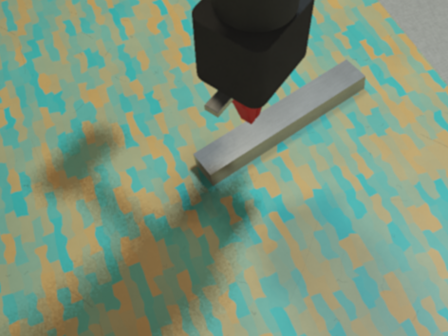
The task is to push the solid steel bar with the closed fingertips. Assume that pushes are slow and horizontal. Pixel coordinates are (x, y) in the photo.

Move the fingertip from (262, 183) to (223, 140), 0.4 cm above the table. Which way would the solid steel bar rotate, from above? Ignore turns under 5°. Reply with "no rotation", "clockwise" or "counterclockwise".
clockwise
